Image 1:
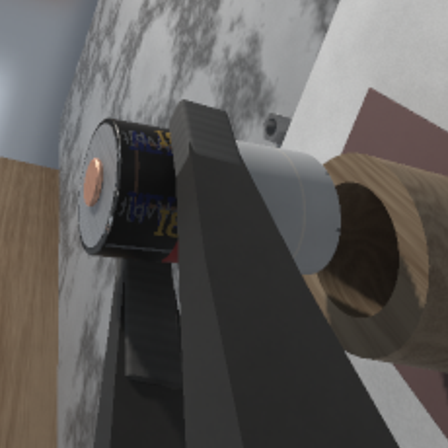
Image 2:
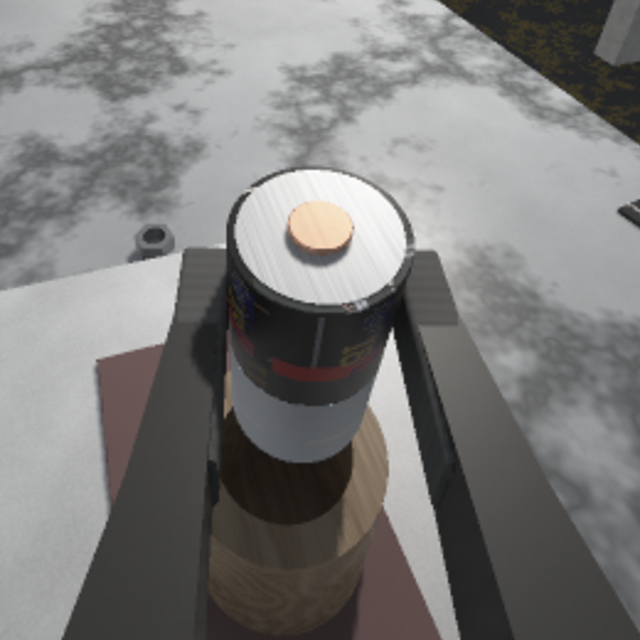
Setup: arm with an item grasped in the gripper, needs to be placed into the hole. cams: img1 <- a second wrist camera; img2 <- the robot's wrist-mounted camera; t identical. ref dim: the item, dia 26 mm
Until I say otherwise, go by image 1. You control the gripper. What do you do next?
Tilt the item's rear end 4.3 degrees up in the image and 4.4 degrees away from the camera, pivoting on its tip. Shift the item 5.0 mm down in the image and 1.4 mm toward the camera. Then push it straight in.
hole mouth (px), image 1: (350, 245)
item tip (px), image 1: (299, 210)
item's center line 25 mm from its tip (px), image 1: (204, 197)
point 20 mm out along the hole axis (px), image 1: (273, 228)
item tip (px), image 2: (298, 392)
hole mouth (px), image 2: (284, 448)
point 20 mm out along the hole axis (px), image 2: (288, 394)
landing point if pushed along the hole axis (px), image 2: (295, 426)
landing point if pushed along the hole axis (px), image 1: (346, 221)
